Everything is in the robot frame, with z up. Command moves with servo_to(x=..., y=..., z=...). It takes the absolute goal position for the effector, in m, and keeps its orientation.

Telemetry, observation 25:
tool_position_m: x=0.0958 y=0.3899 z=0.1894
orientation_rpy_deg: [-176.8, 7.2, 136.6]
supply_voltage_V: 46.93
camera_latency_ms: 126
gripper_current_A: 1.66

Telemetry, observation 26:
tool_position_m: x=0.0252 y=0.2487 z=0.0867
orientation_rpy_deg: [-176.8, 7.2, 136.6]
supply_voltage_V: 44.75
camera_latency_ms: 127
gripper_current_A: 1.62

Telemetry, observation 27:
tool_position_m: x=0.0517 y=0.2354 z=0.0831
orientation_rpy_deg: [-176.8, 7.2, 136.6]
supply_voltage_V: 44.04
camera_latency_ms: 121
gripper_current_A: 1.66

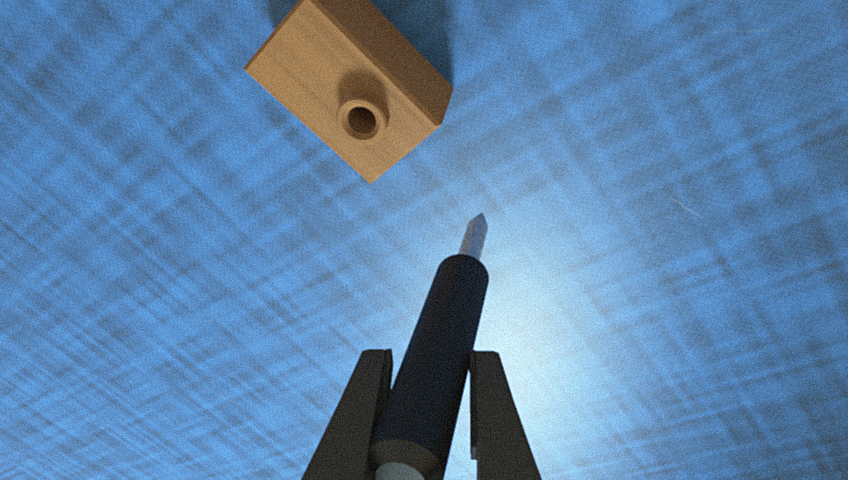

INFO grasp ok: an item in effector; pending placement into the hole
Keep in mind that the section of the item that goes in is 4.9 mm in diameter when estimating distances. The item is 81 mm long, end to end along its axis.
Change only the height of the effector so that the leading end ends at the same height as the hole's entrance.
servo_to(x=0.0517, y=0.2354, z=0.0814)
